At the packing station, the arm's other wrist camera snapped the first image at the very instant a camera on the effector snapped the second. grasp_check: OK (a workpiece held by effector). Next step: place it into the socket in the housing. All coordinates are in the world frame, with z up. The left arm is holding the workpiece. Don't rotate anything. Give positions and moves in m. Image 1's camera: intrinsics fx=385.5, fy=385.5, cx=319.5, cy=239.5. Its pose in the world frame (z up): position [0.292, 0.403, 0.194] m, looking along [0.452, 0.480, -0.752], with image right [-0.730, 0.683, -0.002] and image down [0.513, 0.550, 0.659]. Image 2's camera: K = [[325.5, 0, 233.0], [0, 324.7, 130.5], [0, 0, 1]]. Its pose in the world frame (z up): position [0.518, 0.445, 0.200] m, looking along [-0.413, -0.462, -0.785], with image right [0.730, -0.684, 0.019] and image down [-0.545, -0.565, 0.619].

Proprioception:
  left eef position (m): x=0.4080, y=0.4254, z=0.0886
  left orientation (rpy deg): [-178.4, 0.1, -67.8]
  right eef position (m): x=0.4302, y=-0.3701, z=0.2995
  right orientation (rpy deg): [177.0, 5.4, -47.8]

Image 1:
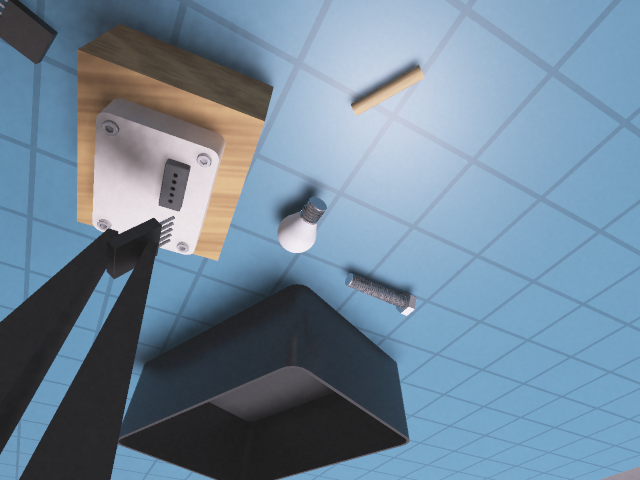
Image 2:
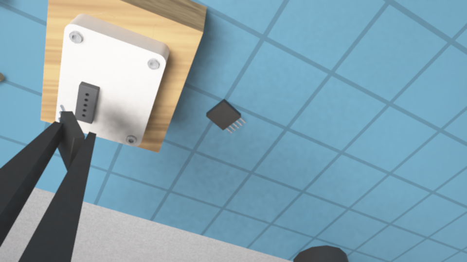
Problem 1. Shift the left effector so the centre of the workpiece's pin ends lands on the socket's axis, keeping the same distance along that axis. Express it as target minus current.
x=-0.0013, y=-0.0069, z=0.0000
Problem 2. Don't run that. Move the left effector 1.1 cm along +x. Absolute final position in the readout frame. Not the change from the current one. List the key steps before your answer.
Now at x=0.4080, y=0.4254, z=0.0886
Move by x=0.0110, y=0.0000, z=0.0000
x: 0.4080 + 0.0110 = 0.4190
y: 0.4254 + 0.0000 = 0.4254
z: 0.0886 + 0.0000 = 0.0886
Final answer: x=0.4190, y=0.4254, z=0.0886
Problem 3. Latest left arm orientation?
[-178.4, 0.1, -67.8]
